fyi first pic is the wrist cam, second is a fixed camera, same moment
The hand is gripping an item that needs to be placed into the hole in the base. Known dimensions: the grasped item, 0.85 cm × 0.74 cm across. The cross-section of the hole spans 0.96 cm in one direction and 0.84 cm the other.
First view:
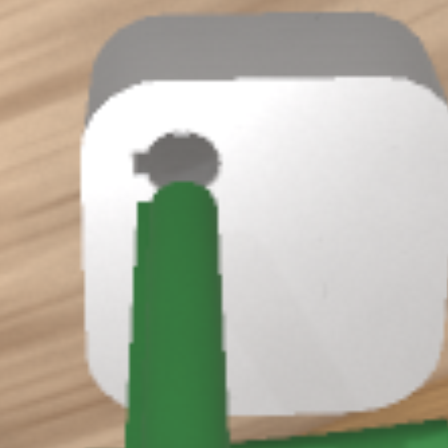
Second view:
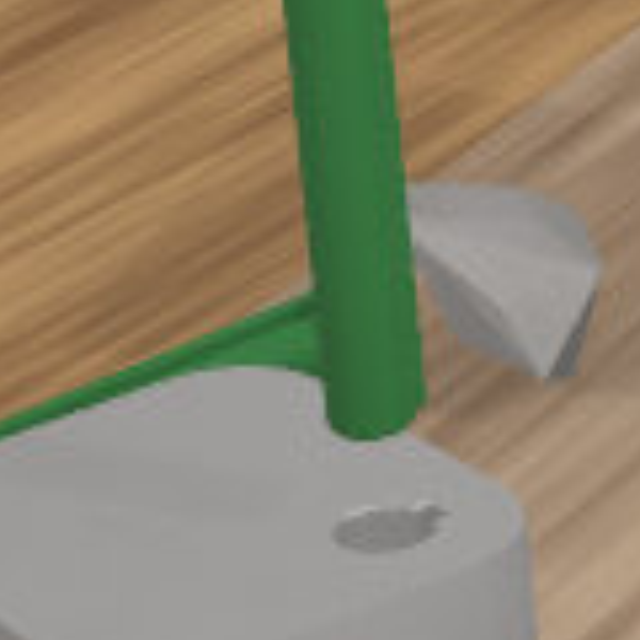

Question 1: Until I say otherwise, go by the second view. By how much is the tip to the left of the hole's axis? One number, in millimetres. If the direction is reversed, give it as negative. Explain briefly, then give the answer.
Tip at (372, 423), hole at (384, 528)
Gap along the axis ≈ 9.5 mm
Pushed straight in, it lands at (382, 527)
Its miss has a component of 2.2 px to the left
Scale that way ≈ 12.13 px/mm
Offset = 2.2 / 12.13 = 0.2 mm
Answer: 0.2
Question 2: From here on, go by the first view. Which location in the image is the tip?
(183, 207)
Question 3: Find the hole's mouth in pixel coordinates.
(181, 164)
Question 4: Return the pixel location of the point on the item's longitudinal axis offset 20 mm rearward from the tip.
(183, 311)
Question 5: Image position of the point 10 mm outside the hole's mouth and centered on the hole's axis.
(182, 208)
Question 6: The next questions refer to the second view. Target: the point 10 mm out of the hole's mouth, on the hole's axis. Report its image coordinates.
(373, 418)
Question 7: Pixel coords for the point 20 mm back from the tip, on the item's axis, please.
(349, 200)
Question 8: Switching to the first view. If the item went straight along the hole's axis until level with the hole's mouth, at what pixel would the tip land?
(182, 165)
